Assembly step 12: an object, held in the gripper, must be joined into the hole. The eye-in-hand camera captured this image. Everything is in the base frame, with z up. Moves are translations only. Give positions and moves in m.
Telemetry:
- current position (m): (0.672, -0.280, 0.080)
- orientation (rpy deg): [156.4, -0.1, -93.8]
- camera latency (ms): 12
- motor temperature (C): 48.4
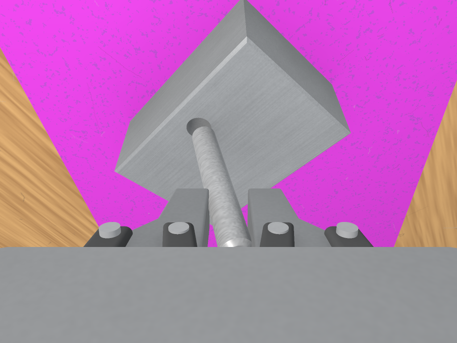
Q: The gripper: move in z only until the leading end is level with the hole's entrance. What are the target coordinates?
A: (0.672, -0.280, 0.078)

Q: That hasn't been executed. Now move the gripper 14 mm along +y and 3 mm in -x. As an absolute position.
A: (0.669, -0.266, 0.080)
